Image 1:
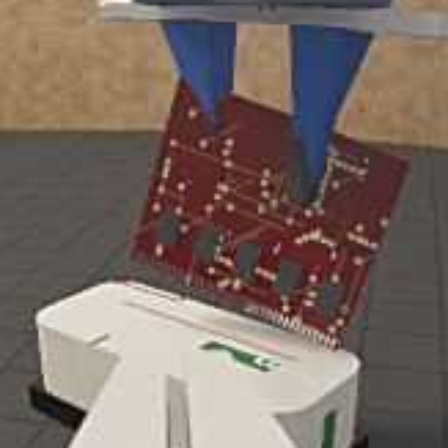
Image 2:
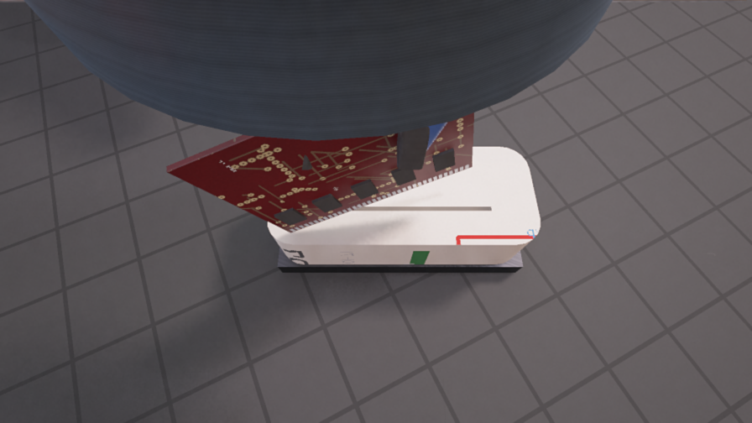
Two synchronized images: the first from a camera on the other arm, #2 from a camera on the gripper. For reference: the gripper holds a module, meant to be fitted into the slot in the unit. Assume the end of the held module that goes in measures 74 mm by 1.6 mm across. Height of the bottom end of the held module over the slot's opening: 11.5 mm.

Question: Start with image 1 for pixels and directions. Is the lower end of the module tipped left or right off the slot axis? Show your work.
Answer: Lower end at (231, 302)
50 mm back along its center line: (278, 157)
If it were straight, that would be at (231, 149)
The difference has a component of 47.0 px right
At about 3.4 px/mm, that's 47.0 / 3.4 = 13.8 mm
Its top leans asin(13.8 / 50) = 16° that way, so its lower end points left
Answer: left

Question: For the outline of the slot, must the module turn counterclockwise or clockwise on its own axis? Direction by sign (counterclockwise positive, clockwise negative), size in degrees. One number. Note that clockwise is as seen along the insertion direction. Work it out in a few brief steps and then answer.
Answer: Across its lower end, its midline runs from (136, 260) to (332, 349)
Matched to the slot, that would run from (152, 255) to (320, 357)
So it's rolled about 15° counterclockwise
Answer: -15

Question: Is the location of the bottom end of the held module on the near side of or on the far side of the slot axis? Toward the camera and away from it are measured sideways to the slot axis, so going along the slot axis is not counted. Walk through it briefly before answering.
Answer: Image 1: lower end at (231, 302), slot at (204, 329)
Image 2: lower end at (377, 199), slot at (401, 208)
Let g be the gap along the axis, d the offset away from image 1's camera, and s the offset to the right in image 1
s ≈ 8.8 mm
In image 1 it looks 8.2 mm out along the axis: 0.91 g + 0.42 d - 0.01 s = 8.2
In image 2 it looks 2.0 mm out along the axis: 0.44 g - 0.59 d - 0.68 s = 2.0
Solving: g = 11.4 mm, d = -5.0 mm
Answer: near side

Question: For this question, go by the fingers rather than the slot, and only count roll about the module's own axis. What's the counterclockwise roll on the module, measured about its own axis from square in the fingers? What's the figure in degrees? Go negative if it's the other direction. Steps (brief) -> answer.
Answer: Across its lower end, its midline runs from (136, 260) to (332, 349)
Square in the fingers, that would run from (153, 254) to (319, 358)
So it's rolled about 16° counterclockwise
Answer: 16

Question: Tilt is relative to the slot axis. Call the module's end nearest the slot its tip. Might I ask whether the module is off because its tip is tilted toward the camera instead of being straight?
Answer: No

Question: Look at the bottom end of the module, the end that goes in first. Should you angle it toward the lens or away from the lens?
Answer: toward
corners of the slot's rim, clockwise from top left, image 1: (123, 303), (128, 301), (297, 359), (293, 361)
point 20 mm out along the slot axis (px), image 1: (203, 272)
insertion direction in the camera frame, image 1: [0.00, 0.86, 0.50]
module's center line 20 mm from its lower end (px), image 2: (363, 180)
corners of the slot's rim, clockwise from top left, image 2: (313, 206), (488, 206), (489, 211), (313, 211)
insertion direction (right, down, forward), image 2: [0.00, 0.43, 0.90]
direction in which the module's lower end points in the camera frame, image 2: [0.24, 0.28, 0.93]
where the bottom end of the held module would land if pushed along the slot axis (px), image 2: (377, 212)
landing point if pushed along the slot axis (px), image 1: (231, 335)
